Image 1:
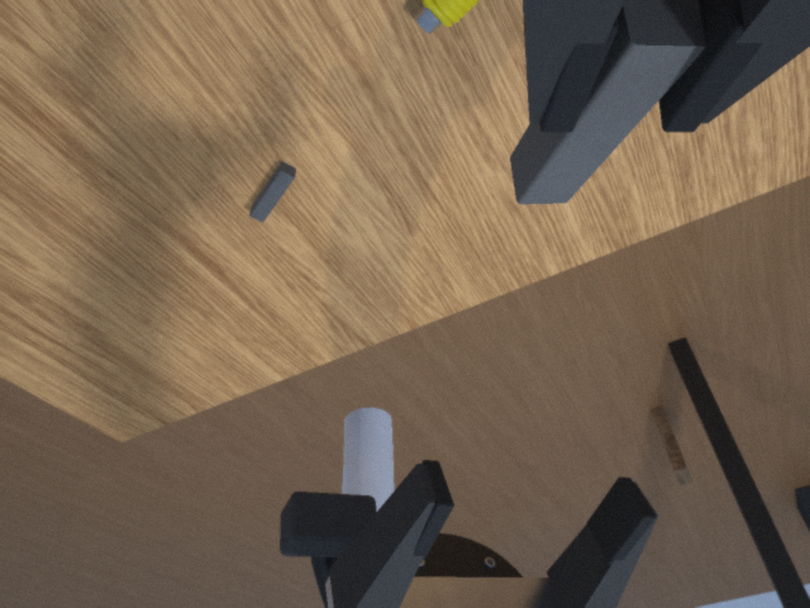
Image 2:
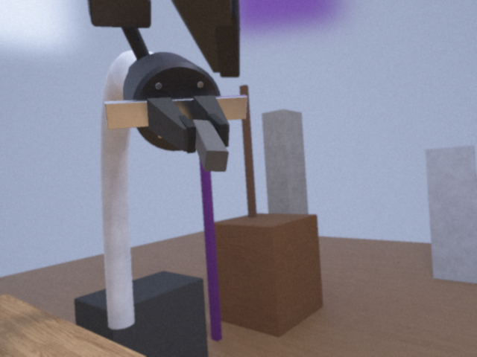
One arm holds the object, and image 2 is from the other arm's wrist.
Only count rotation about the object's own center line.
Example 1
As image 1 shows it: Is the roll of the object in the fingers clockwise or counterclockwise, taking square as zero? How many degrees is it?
6° counterclockwise
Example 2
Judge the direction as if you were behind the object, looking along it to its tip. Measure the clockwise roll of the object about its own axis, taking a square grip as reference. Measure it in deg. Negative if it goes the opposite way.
-6
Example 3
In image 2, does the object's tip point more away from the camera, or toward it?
toward
